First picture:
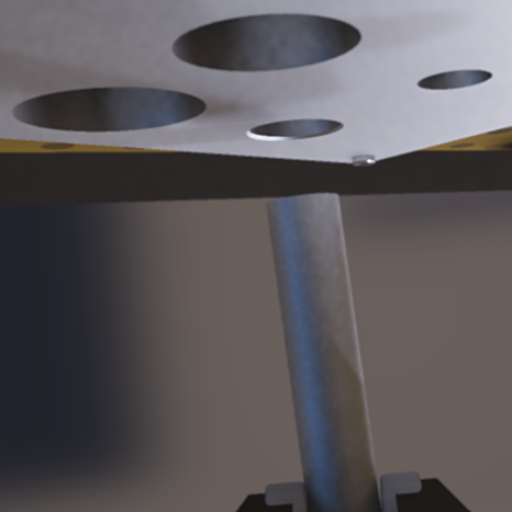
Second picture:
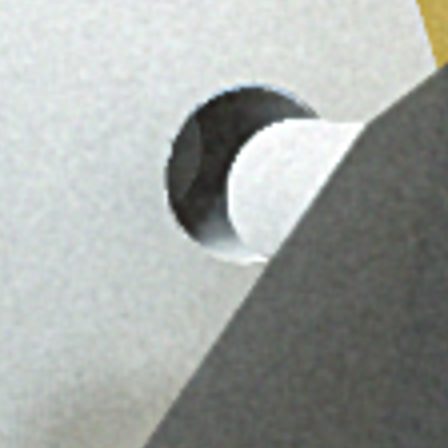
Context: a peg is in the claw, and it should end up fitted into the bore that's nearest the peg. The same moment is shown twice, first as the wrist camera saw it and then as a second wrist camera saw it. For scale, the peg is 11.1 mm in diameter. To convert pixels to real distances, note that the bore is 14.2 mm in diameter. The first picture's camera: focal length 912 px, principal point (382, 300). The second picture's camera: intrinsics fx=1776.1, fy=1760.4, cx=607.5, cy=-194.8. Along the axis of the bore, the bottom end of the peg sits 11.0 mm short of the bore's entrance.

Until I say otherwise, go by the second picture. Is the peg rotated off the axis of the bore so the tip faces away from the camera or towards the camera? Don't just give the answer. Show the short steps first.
If it were straight, the peg would be seen about 23° from end-on
It's seen about 21° from end-on
Its back end leans 23 - 21 = 2° towards the camera, so its tip points away from the camera
Final answer: away
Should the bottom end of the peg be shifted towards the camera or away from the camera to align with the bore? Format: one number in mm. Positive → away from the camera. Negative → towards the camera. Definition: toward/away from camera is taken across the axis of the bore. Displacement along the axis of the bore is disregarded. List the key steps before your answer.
The second picture: tip at (295, 191), bore at (250, 171)
The first picture: tip at (302, 199), bore at (295, 130)
Let g be the gap along the axis, d the offset away from the second picture's camera, and s the offset downward in the second picture
s ≈ 0.9 mm
In the second picture it looks 3.8 mm out along the axis: 0.36 g + 0.93 d - 0.01 s = 3.8
In the first picture it looks 10.6 mm out along the axis: 0.98 g + 0.06 d - 0.19 s = 10.6
Solving: g = 11.0 mm, d = -0.2 mm
Final answer: 0.2
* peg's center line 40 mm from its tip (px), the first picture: (337, 458)
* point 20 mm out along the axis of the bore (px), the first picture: (308, 258)
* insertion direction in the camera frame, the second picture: [-0.53, 0.11, 0.84]
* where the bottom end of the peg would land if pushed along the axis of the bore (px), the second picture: (245, 182)
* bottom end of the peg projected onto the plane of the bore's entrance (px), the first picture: (295, 128)
